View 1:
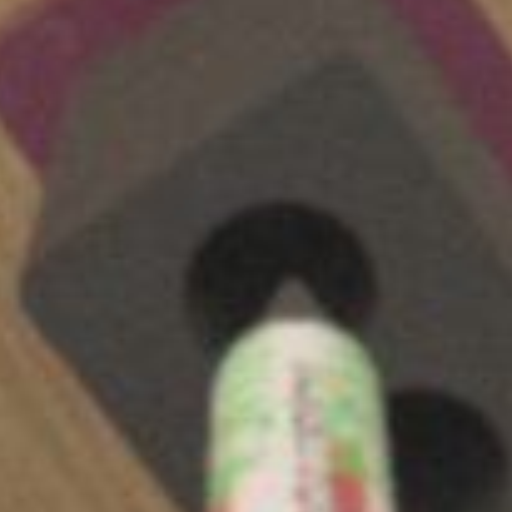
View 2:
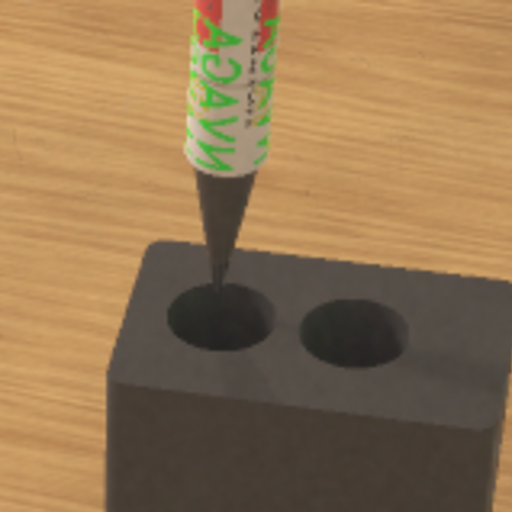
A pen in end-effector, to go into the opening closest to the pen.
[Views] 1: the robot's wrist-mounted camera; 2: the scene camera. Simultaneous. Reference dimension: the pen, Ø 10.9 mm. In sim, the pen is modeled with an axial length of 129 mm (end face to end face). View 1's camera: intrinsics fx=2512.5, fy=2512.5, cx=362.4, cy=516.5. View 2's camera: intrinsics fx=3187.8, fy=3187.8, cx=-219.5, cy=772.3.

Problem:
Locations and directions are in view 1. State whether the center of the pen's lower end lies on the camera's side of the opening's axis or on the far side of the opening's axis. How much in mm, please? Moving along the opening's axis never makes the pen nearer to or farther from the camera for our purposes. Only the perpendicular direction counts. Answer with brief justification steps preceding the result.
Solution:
View 1: leading end at (293, 283), opening at (281, 297)
View 2: leading end at (216, 290), opening at (221, 316)
Let g be the gap along the axis, d the offset away from view 1's camera, and s the offset to the right in view 1
s ≈ 1.0 mm
In view 1 it looks -0.9 mm out along the axis: 0.29 g + 0.96 d - 0.01 s = -0.9
In view 2 it looks 3.6 mm out along the axis: 0.78 g - 0.39 d + 0.48 s = 3.6
Solving: g = 3.1 mm, d = -1.9 mm
=> 1.9 mm to the camera's side

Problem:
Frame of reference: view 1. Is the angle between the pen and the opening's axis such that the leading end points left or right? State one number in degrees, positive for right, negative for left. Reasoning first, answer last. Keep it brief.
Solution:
Leading end at (293, 283)
30 mm back along its center line: (298, 434)
If it were straight, that would be at (304, 417)
The difference has a component of 8.0 px left
At about 15.55 px/mm, that's 8.0 / 15.55 = 0.5 mm
Its rear end leans asin(0.5 / 30) = 1° that way, so its leading end points right
=> +1

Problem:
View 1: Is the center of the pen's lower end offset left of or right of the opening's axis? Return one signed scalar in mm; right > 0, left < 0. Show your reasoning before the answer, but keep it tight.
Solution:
Leading end at (293, 283), opening at (281, 297)
Gap along the axis ≈ 3.0 mm
Pushed straight in, it lands at (292, 272)
Its miss has a component of 12.6 px right
Scale that way ≈ 13.07 px/mm
Offset = 12.6 / 13.07 = 1.0 mm
=> +1.0

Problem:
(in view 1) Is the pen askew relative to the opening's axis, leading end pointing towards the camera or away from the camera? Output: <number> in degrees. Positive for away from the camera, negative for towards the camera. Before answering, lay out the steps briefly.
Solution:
If it were straight, the pen would be seen about 17° from end-on
It's seen about 19° from end-on
Its rear end leans 19 - 17 = 2° away from the camera, so its leading end points towards the camera
=> -2
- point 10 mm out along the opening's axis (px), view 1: (284, 337)
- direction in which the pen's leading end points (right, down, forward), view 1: [-0.04, -0.41, 0.91]
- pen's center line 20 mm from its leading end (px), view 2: (225, 174)
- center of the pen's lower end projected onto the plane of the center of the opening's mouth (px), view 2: (216, 307)
